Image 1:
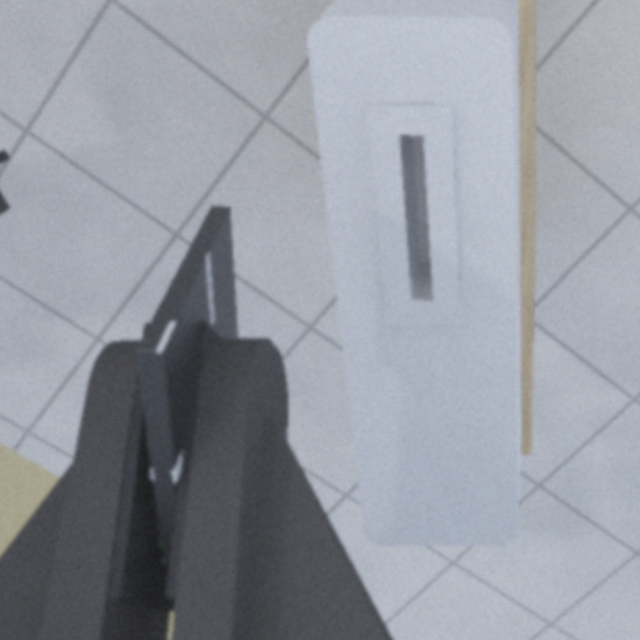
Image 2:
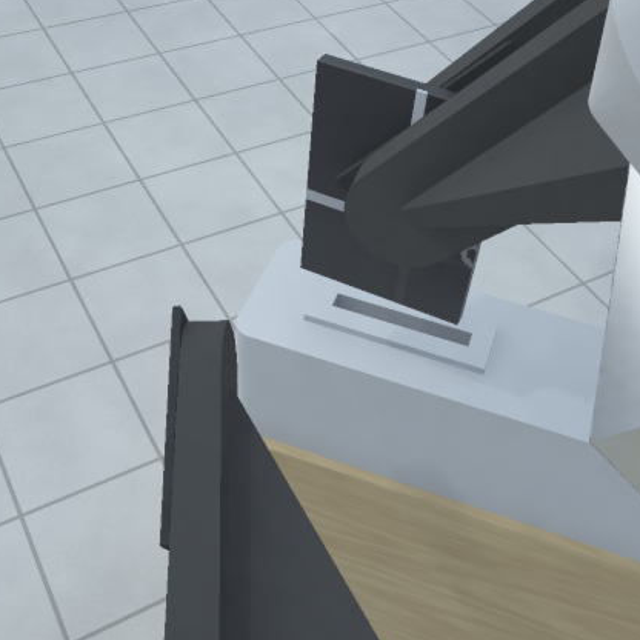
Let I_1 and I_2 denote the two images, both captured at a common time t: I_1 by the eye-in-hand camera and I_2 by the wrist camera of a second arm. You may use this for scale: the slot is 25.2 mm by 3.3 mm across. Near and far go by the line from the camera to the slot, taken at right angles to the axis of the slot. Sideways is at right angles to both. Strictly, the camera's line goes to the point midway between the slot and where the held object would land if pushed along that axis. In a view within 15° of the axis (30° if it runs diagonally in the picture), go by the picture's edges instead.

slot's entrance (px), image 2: (401,319)
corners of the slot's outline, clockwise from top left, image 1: (399,134), (423,134), (433,300), (410,300)

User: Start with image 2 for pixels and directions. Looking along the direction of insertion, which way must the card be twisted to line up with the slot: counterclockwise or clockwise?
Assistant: counterclockwise

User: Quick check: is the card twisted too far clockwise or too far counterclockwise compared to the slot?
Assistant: clockwise

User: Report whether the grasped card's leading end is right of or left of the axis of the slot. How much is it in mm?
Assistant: left, 4.1 mm

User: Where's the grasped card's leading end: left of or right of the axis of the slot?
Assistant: left
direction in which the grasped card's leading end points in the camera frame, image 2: [-0.10, 0.72, 0.69]

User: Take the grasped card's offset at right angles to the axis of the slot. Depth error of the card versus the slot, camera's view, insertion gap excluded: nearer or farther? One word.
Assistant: nearer

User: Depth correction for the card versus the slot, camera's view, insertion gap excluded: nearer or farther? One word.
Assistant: farther
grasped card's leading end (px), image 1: (227,300)
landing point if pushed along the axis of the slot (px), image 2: (364,399)
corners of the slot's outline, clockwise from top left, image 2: (338,293), (472,333), (468,346), (331,305)
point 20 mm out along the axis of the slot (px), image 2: (416,235)
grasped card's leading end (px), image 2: (379,292)
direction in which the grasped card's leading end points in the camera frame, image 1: [-0.10, -0.51, 0.86]
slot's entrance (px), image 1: (417,221)

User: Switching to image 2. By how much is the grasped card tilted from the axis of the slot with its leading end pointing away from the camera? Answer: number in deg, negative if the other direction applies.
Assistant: -5

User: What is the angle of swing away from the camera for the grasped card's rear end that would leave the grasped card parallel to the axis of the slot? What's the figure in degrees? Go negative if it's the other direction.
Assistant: -5
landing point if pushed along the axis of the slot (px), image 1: (277,215)
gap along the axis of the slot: 25.2 mm

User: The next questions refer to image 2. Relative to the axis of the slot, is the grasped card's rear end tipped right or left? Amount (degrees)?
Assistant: right, 1°
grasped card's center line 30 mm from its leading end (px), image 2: (411,99)

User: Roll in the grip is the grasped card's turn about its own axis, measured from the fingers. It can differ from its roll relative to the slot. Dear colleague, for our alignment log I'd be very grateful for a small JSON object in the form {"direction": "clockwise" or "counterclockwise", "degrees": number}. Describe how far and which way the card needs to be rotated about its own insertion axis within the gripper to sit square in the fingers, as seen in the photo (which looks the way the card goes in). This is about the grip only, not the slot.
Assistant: {"direction": "counterclockwise", "degrees": 7}

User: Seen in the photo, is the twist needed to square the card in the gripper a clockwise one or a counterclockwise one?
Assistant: It's a counterclockwise twist.
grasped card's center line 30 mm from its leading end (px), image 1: (167,451)
